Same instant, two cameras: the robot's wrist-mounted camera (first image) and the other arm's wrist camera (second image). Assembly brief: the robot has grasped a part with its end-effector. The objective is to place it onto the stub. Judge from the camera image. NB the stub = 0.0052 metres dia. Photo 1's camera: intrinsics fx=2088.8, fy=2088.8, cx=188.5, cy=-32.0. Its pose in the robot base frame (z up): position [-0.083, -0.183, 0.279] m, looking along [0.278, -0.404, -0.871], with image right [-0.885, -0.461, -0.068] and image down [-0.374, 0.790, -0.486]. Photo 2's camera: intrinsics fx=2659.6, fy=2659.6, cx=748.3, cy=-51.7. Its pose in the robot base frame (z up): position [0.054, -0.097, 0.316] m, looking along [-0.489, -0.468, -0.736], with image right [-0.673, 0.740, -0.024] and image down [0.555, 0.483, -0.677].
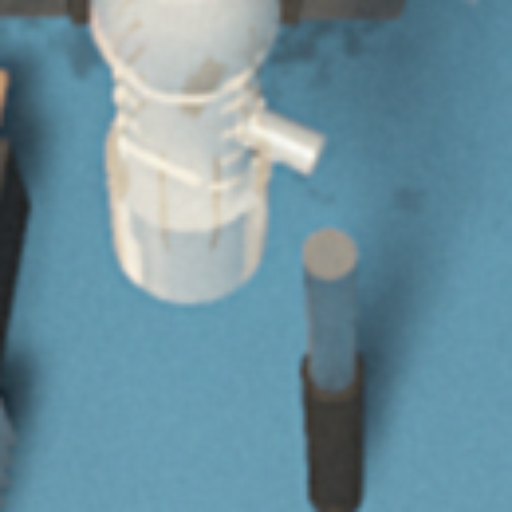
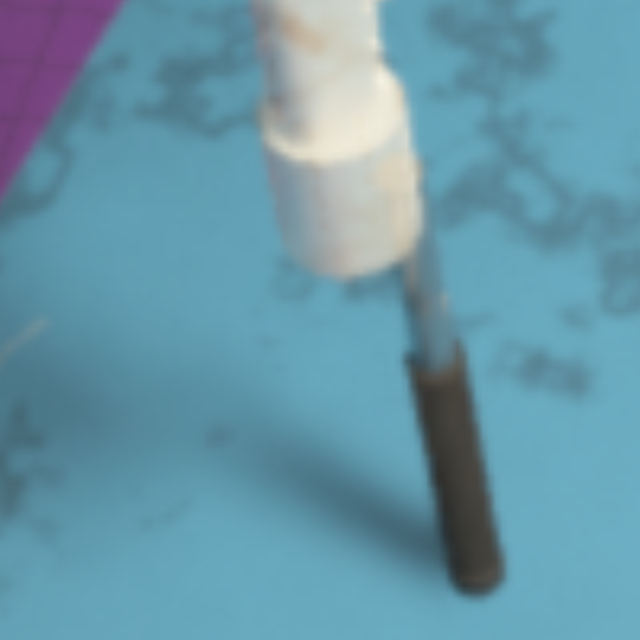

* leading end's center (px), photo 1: (190, 231)
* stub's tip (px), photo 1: (329, 253)
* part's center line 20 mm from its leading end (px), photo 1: (188, 143)
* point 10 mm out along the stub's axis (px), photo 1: (328, 214)
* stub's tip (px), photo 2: (399, 172)
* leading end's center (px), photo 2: (351, 224)
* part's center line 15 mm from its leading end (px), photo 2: (334, 127)
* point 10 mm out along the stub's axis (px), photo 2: (387, 114)
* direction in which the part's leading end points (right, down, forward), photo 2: [0.01, 0.72, 0.70]
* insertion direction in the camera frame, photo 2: [0.02, 0.68, 0.74]
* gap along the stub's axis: 8 mm
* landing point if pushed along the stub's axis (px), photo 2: (360, 268)
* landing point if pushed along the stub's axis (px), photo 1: (195, 261)

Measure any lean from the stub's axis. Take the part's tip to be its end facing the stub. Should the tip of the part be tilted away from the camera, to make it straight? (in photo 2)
Yes

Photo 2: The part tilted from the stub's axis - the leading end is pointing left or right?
left

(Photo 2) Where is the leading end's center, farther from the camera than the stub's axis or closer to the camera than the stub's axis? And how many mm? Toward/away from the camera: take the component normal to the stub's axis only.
12 mm closer

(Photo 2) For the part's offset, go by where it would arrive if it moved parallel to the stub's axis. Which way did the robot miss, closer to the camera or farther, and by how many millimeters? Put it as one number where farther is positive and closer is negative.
-12 mm
